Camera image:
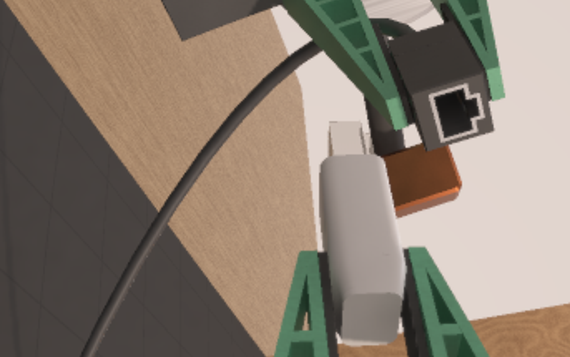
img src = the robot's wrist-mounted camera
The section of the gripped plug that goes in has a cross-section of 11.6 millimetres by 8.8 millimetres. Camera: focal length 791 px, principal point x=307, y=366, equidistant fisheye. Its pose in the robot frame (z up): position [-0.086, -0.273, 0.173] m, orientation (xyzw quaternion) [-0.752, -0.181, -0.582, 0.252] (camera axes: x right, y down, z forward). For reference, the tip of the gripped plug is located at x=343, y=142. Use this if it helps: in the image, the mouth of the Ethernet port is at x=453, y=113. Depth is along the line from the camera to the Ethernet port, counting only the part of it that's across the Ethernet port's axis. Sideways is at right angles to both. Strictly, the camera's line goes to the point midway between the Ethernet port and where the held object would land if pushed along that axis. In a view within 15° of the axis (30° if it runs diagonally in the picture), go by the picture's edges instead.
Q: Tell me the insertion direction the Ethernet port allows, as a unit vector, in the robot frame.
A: [0.00, 0.99, -0.11]
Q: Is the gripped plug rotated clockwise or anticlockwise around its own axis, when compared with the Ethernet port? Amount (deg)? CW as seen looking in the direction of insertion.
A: 18 degrees clockwise
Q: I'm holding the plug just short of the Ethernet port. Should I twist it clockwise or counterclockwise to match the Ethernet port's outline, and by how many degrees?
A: Counterclockwise, 18 degrees.
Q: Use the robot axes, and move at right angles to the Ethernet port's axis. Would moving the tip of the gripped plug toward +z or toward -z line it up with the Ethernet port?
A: +z
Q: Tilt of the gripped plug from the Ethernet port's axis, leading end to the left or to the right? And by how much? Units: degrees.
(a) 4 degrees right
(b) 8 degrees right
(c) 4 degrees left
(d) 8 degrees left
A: a
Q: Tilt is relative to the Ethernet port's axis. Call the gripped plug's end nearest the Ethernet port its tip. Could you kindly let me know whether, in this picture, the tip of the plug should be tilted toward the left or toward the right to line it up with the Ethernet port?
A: The tip should be tilted toward the left.
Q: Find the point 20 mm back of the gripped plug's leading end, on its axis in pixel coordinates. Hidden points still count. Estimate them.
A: x=353, y=204
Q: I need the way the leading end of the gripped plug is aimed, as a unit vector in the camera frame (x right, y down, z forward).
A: [-0.06, -0.80, 0.59]
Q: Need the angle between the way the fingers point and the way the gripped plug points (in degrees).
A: 0
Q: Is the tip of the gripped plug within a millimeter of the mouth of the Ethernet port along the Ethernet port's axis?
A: No
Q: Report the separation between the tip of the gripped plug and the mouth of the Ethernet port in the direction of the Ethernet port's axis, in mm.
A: 3.2
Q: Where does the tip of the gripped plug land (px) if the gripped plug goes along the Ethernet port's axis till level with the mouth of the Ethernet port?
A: x=341, y=133
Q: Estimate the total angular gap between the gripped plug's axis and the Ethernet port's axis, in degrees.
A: 4
